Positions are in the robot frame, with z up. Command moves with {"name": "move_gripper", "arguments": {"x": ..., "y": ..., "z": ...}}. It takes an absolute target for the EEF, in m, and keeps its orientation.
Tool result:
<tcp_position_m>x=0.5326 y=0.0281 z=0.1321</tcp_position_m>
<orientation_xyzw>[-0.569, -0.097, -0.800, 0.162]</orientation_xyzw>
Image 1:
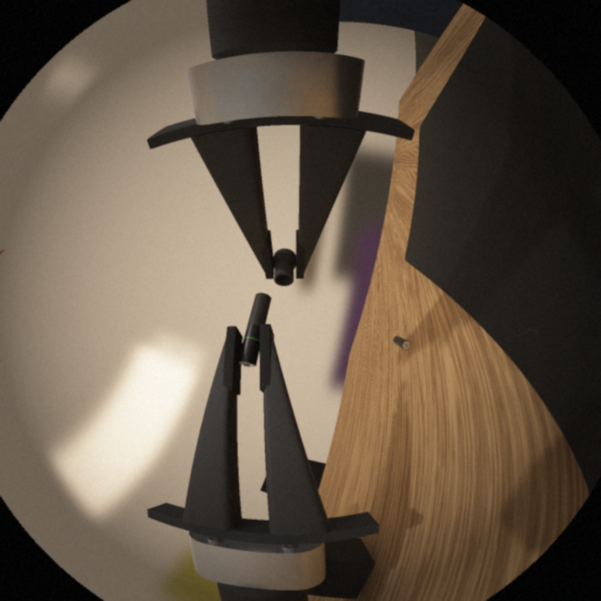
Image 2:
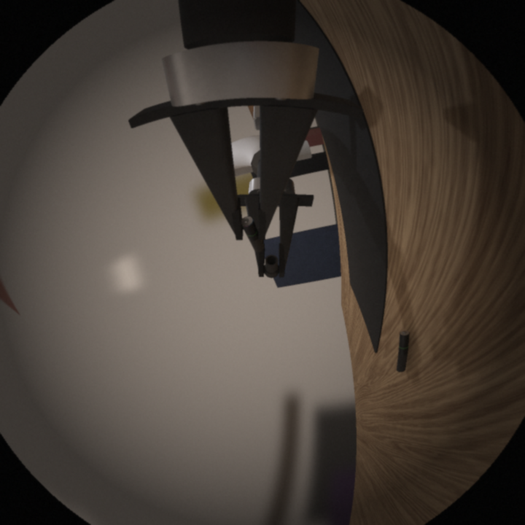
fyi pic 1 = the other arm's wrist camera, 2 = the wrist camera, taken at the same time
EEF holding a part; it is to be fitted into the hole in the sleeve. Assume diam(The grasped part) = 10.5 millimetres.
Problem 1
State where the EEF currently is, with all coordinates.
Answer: x=0.5326 y=0.0281 z=0.1321
